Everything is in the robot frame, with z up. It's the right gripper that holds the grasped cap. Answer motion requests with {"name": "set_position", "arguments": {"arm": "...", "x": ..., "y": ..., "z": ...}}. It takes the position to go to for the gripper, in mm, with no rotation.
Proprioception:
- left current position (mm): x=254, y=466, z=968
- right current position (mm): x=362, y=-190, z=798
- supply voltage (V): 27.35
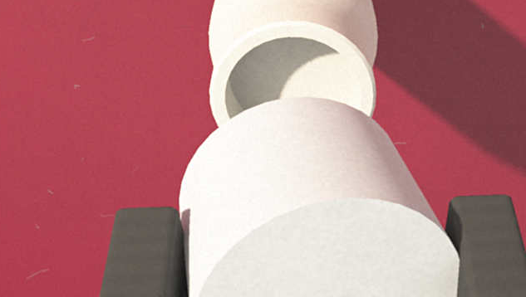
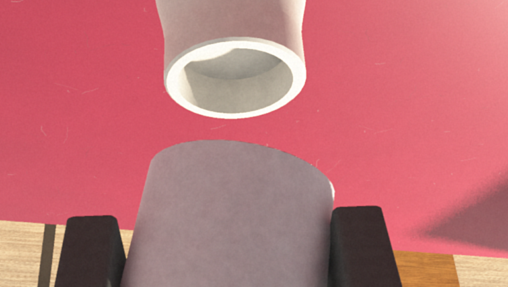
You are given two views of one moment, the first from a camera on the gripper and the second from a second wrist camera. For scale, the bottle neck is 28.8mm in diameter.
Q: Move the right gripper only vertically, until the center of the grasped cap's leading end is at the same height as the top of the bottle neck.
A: {"name": "set_position", "arguments": {"arm": "right", "x": 362, "y": -190, "z": 774}}
